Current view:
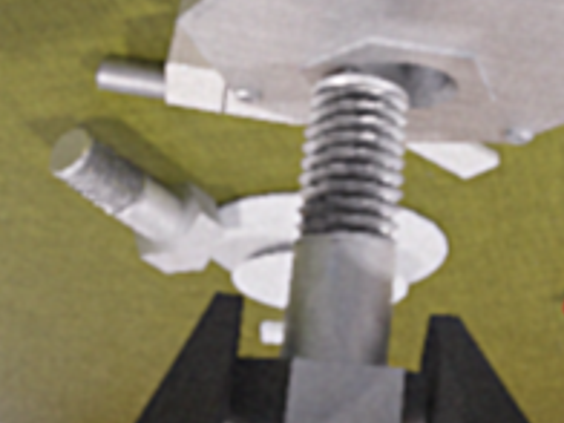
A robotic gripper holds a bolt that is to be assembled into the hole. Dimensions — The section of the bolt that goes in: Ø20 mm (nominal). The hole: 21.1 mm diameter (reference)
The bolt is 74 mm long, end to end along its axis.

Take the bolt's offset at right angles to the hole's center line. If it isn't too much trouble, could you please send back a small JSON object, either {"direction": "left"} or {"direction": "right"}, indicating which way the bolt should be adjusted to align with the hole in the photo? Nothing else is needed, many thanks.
{"direction": "right"}

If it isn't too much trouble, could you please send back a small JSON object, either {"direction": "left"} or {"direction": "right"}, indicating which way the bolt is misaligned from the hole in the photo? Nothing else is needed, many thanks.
{"direction": "left"}
